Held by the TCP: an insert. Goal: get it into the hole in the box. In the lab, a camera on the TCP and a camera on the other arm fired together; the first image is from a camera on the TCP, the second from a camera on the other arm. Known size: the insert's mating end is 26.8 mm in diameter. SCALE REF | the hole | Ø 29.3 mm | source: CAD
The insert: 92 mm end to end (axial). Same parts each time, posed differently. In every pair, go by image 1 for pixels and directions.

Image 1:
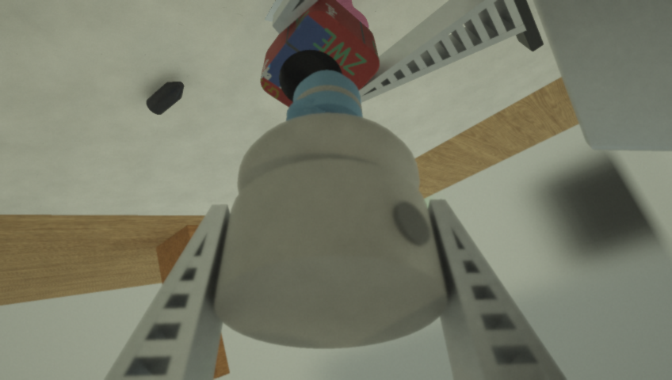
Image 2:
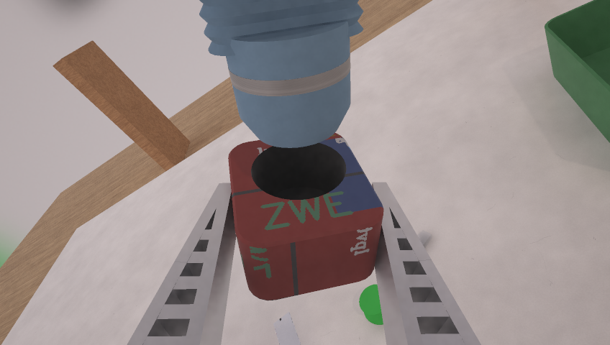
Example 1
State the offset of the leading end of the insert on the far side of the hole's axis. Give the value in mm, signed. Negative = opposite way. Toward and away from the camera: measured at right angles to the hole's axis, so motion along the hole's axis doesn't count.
-6.2
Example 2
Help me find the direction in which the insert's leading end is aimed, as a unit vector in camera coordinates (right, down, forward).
[-0.03, -0.77, 0.64]
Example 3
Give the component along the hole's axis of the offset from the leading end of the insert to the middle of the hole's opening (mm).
20.7

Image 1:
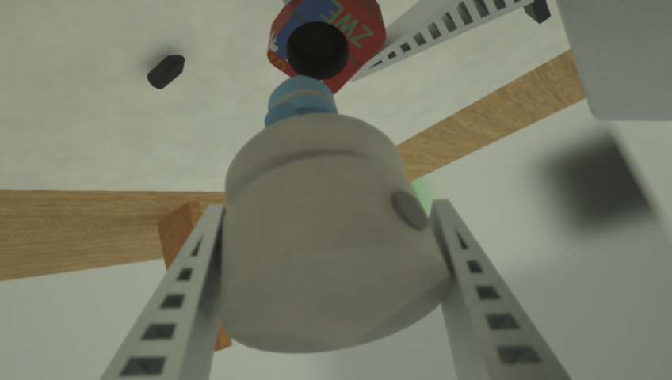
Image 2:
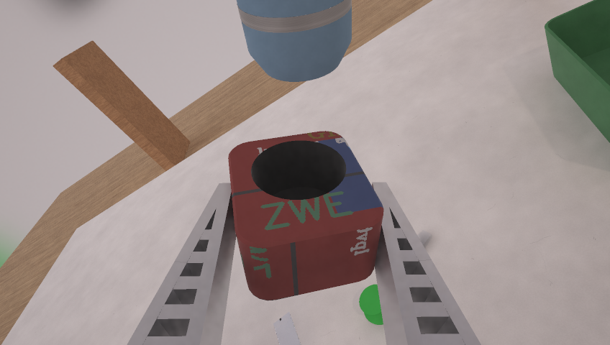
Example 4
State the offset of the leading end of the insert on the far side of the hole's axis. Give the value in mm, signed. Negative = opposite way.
+3.7
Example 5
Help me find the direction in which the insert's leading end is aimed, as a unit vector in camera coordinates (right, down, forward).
[-0.17, -0.74, 0.65]
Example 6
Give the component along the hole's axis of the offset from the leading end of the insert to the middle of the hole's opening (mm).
30.5
